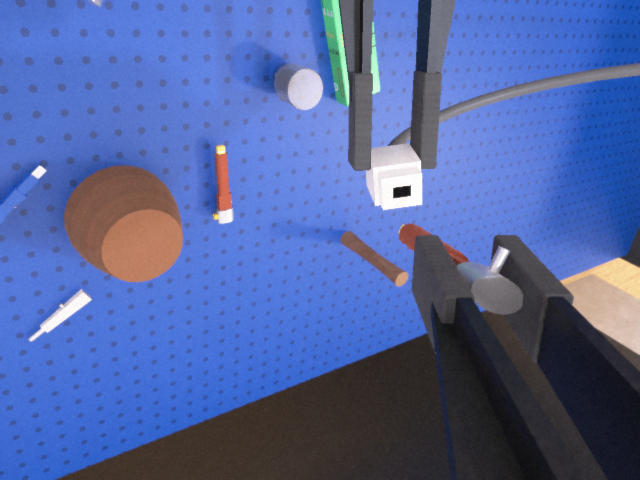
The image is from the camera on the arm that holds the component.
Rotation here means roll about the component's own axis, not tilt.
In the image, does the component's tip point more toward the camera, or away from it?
Away
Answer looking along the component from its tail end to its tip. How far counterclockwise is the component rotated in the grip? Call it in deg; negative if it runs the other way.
-24.3
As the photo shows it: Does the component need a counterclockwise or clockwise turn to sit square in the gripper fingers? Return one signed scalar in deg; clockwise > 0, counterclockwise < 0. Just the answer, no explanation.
-24.3
